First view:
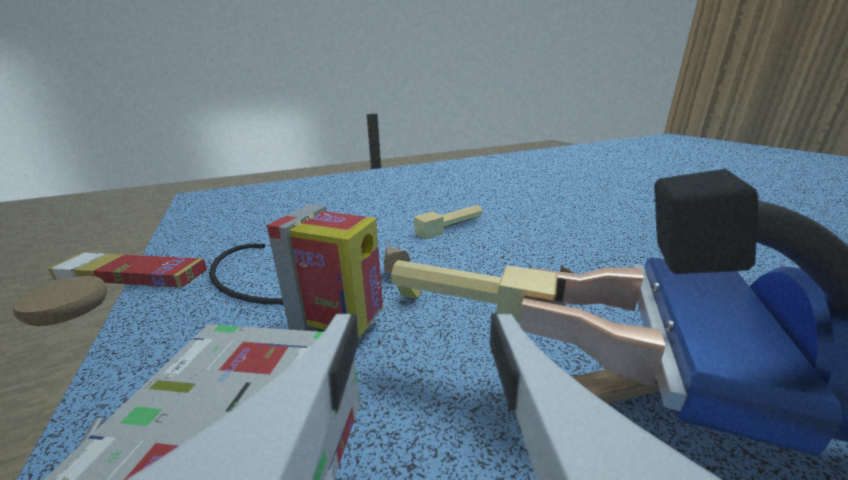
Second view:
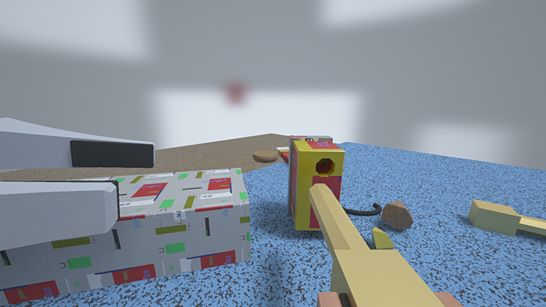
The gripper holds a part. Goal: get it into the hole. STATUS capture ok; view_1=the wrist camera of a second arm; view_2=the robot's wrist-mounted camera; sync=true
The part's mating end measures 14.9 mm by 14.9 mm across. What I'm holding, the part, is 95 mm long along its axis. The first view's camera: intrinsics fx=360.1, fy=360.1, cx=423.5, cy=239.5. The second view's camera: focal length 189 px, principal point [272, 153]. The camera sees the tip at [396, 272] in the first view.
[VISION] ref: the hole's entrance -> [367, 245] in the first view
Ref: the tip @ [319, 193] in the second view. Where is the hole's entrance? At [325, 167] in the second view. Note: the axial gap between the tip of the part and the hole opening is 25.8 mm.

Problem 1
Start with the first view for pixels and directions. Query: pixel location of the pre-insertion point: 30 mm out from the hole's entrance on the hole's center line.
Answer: [408, 251]
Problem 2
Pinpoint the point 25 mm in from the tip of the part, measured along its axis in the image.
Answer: [433, 279]
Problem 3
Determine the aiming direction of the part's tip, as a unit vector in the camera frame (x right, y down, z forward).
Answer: [-0.93, -0.13, 0.33]
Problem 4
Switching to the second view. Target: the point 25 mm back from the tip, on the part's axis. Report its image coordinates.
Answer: [329, 212]
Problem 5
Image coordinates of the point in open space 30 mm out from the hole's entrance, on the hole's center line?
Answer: [337, 181]
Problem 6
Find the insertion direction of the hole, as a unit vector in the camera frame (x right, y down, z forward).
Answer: [0.00, -0.25, 0.97]
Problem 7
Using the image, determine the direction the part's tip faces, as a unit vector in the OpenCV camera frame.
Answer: [0.00, -0.25, 0.97]
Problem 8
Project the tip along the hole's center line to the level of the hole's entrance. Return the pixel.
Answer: [312, 179]
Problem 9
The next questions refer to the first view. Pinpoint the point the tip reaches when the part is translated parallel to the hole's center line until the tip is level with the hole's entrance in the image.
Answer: [361, 266]
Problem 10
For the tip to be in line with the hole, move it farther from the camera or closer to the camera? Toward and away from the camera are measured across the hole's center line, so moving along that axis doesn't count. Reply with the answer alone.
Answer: farther
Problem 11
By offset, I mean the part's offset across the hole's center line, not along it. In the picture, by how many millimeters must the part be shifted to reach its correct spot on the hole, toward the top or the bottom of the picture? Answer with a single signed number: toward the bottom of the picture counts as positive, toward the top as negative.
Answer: -14.4 mm
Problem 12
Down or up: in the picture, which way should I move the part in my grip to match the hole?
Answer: up
